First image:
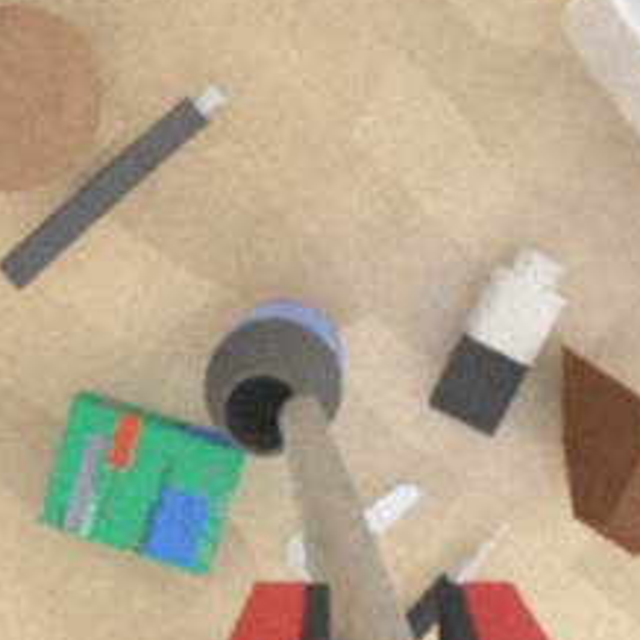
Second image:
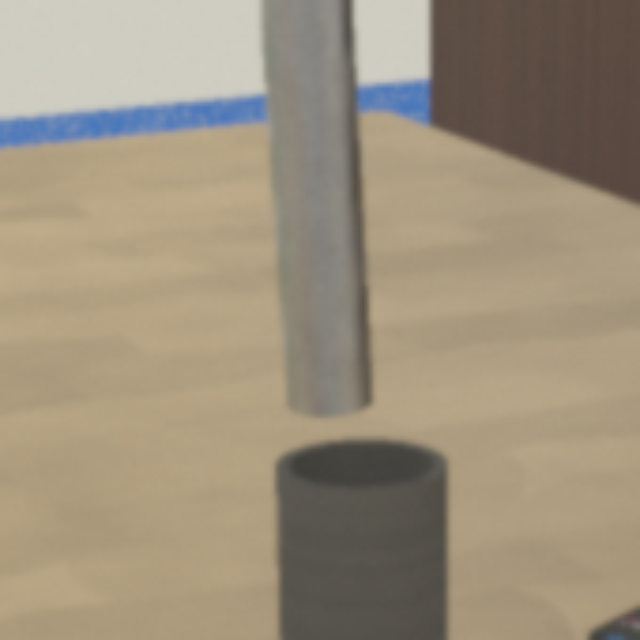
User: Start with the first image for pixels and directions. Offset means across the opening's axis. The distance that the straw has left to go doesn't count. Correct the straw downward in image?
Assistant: Yes
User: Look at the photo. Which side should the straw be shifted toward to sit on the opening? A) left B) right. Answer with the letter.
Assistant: A
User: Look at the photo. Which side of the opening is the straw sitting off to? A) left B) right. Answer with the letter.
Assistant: B
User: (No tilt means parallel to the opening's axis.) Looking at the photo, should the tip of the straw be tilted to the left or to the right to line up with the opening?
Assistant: To the right.
